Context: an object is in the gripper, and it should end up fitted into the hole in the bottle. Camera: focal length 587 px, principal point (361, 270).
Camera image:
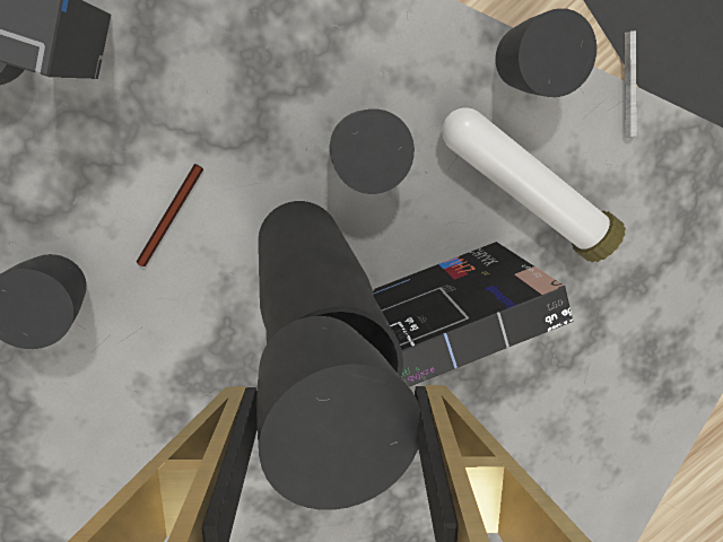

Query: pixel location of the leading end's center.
(314, 366)

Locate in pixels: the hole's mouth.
(336, 370)

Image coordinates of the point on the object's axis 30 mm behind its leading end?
(342, 437)

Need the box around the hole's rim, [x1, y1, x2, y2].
[273, 312, 398, 425]

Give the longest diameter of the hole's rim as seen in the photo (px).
126 px

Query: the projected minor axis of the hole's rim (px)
111 px

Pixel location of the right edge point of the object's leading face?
(365, 350)

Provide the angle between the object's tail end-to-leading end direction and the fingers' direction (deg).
14°

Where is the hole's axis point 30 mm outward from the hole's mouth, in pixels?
(356, 439)

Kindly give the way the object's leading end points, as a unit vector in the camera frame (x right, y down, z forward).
[-0.26, -0.31, 0.91]

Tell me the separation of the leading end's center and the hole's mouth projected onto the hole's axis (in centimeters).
0.1 cm

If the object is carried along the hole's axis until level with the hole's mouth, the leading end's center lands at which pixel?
(313, 364)

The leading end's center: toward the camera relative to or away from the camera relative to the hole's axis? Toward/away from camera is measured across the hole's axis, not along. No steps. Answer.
toward

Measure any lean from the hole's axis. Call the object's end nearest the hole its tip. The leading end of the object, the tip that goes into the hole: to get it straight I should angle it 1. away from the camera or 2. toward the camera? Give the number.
1

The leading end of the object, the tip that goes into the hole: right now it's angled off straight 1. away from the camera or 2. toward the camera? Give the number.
2

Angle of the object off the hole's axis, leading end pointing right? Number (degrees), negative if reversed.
-5

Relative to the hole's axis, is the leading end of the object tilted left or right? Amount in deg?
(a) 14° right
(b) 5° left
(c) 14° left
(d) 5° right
b
